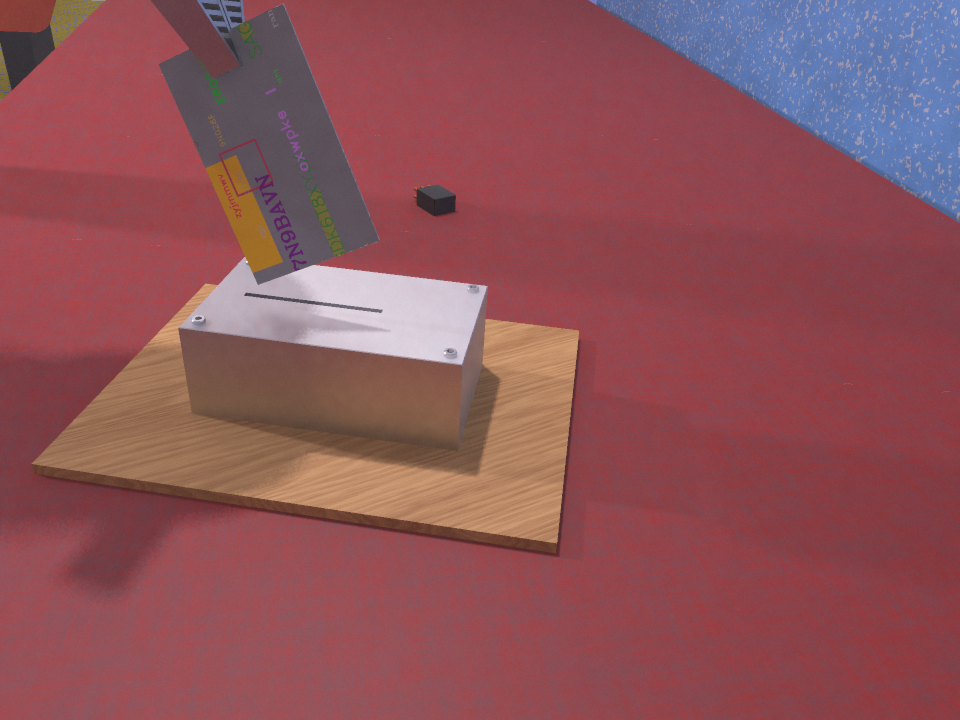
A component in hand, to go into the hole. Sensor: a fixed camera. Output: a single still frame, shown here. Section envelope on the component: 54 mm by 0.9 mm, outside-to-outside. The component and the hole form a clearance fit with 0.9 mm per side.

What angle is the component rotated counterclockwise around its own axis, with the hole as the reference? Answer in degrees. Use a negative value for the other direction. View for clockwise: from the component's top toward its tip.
-3
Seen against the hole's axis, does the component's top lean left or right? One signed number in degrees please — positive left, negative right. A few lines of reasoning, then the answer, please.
Tip at (317, 263)
50 mm back along its center line: (262, 134)
If it were straight, that would be at (310, 131)
The difference has a component of 49.8 px left
At about 2.91 px/mm, that's 49.8 / 2.91 = 17.1 mm
Its top leans asin(17.1 / 50) = 20° that way, so its tip points right
Final answer: +20
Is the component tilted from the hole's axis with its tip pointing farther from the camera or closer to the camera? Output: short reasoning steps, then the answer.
If it were straight, the component would be seen about 64° from end-on
It's seen about 86° from end-on
Its top leans 86 - 64 = 22° farther from the camera, so its tip points closer to the camera
Final answer: Closer
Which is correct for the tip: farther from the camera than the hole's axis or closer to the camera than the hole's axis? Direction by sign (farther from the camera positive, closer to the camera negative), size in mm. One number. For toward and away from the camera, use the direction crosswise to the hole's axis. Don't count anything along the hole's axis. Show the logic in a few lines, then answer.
Tip at (317, 263), hole at (313, 302)
Gap along the axis ≈ 19.3 mm
Pushed straight in, it lands at (319, 308)
Its miss has a component of 6.2 px closer to the camera
Scale that way ≈ 1.24 px/mm
Offset = 6.2 / 1.24 = 5.0 mm
Final answer: -5.0
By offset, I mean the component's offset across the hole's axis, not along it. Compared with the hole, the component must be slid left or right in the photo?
Left
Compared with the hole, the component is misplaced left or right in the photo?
Right
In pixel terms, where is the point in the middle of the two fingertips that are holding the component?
(231, 71)
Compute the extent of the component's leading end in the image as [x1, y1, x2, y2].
[260, 241, 377, 284]
